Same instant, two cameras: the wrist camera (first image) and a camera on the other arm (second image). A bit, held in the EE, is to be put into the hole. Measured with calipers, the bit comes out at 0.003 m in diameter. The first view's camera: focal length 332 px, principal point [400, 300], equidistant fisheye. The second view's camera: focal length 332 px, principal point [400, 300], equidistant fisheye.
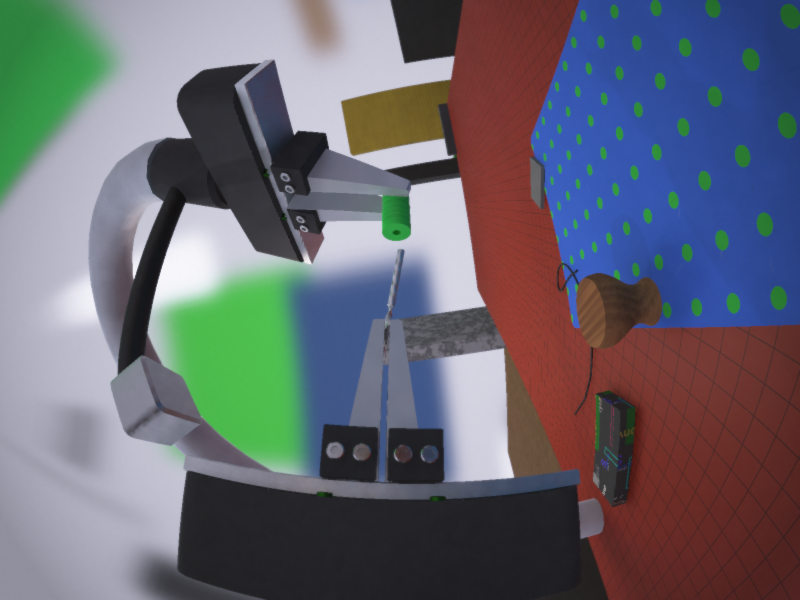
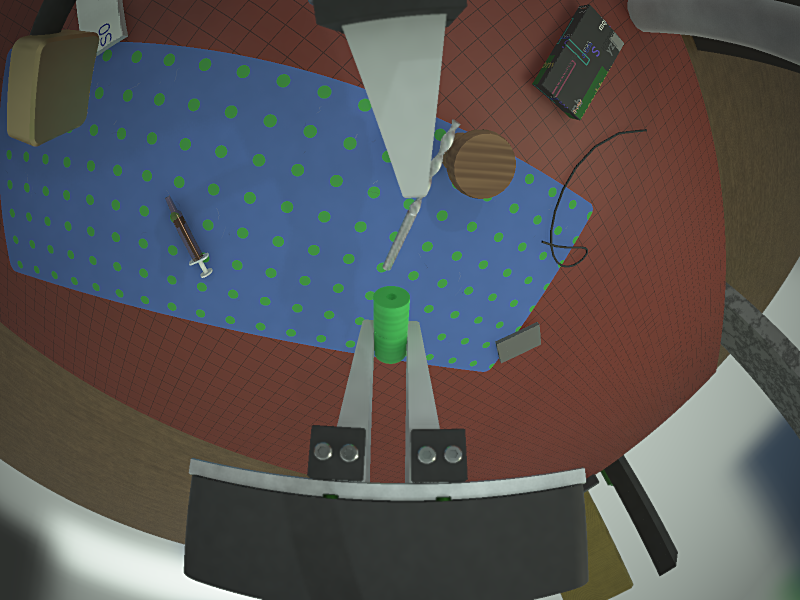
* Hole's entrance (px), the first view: [396, 232]
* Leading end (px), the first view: [401, 249]
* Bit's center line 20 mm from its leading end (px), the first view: [393, 295]
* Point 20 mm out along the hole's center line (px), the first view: [397, 270]
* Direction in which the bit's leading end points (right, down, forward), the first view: [0.17, -0.98, 0.14]
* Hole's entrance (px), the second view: [391, 296]
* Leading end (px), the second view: [386, 267]
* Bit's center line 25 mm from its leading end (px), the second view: [413, 211]
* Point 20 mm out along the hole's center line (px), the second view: [393, 247]
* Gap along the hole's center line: 10.9 mm
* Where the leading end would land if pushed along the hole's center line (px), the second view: [386, 293]
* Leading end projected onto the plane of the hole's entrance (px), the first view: [400, 229]
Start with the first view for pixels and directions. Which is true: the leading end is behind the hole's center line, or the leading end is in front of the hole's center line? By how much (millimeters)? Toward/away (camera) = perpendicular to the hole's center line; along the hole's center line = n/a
2.0 mm in front
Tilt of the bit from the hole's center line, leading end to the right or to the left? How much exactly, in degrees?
12° right
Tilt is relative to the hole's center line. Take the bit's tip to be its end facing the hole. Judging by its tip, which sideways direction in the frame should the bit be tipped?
Left
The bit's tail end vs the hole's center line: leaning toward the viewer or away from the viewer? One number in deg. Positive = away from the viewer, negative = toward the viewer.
+18
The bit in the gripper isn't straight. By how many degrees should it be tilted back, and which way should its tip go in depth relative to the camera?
18°, tip away from the camera
